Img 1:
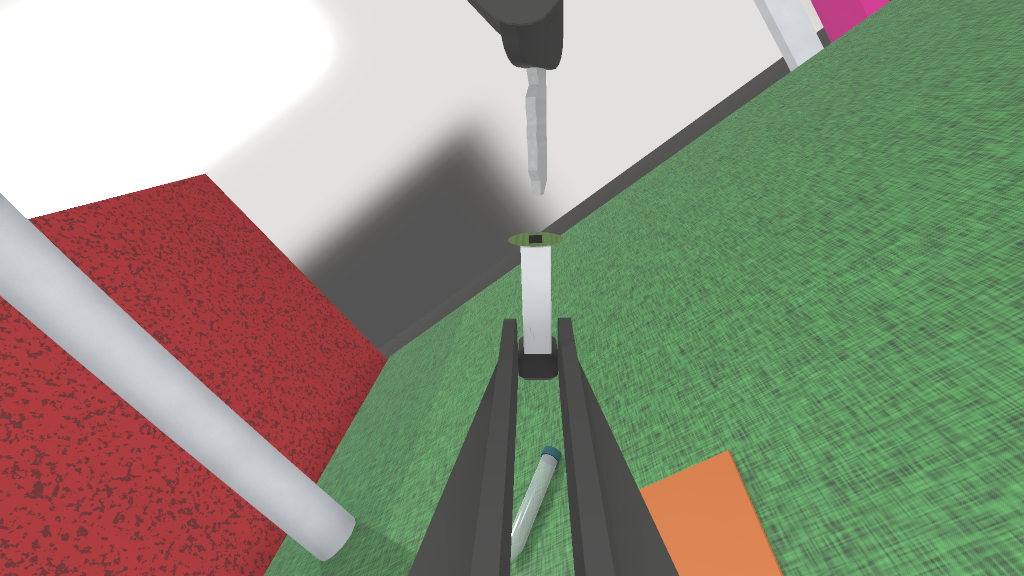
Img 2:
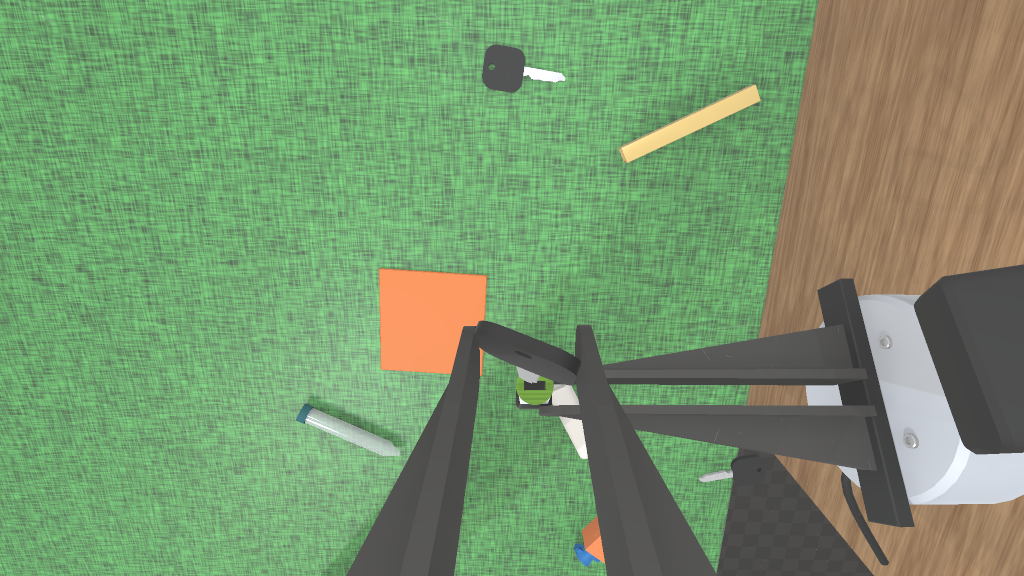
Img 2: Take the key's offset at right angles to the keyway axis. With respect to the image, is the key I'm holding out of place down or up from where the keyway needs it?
up
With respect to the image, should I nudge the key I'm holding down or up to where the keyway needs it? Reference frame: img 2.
down
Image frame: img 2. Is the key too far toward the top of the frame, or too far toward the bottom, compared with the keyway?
Too far toward the top
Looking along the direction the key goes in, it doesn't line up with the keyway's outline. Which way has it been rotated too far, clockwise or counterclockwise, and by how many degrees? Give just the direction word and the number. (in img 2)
clockwise 23
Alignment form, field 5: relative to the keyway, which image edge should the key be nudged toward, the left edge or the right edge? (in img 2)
Right edge
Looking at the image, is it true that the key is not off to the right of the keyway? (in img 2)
Yes
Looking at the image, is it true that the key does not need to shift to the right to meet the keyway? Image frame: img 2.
No
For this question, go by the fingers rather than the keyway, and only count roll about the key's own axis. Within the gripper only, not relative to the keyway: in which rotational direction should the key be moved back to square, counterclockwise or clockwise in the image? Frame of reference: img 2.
Counterclockwise
